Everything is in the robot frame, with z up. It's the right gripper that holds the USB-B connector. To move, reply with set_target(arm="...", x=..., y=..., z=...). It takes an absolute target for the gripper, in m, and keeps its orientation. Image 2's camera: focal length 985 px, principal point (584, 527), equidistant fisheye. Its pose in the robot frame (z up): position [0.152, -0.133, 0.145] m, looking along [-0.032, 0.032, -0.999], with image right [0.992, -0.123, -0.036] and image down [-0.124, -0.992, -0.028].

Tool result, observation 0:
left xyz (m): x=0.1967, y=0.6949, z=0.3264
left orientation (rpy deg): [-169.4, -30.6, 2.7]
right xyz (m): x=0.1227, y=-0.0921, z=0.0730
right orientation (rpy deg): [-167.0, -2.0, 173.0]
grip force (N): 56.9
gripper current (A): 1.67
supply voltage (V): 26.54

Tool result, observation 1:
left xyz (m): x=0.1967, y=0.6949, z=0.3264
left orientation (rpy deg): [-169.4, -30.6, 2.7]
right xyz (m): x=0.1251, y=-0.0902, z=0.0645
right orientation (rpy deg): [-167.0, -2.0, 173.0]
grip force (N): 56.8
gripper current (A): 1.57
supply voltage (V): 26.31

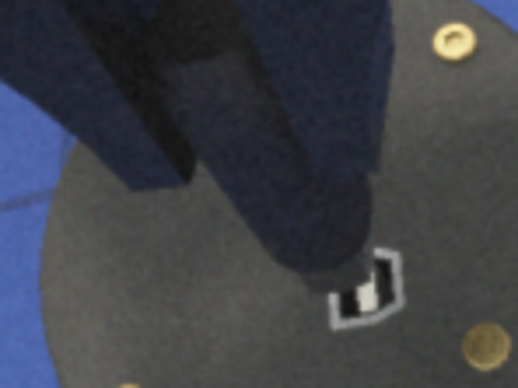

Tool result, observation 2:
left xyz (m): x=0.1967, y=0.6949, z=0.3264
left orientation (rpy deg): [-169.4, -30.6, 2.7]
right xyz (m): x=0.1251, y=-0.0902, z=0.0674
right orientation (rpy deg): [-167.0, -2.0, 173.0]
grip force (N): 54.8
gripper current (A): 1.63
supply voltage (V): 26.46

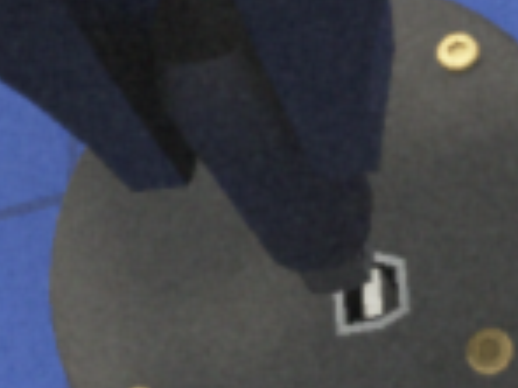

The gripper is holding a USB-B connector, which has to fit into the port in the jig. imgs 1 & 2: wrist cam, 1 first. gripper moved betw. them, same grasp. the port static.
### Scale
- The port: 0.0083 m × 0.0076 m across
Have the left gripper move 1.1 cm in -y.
set_target(arm="left", x=0.1967, y=0.6839, z=0.3264)

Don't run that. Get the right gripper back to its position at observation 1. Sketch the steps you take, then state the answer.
Now at x=0.1251, y=-0.0902, z=0.0674
Move by x=0.0000, y=0.0000, z=-0.0029
x: 0.1251 + 0.0000 = 0.1251
y: -0.0902 + 0.0000 = -0.0902
z: 0.0674 - 0.0029 = 0.0645
=> set_target(arm="right", x=0.1251, y=-0.0902, z=0.0645)

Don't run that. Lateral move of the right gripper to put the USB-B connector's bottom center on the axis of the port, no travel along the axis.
set_target(arm="right", x=0.1251, y=-0.0903, z=0.0674)
